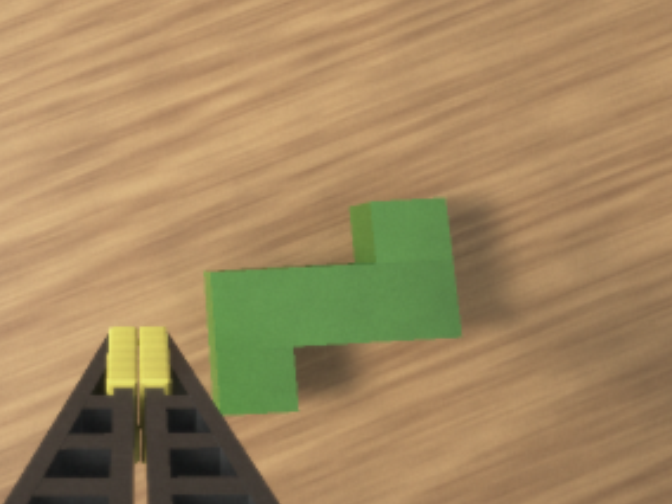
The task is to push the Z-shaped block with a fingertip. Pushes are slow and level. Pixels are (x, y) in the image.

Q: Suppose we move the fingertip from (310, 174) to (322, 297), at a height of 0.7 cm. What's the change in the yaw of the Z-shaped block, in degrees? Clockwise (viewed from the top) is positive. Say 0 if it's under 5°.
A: 0
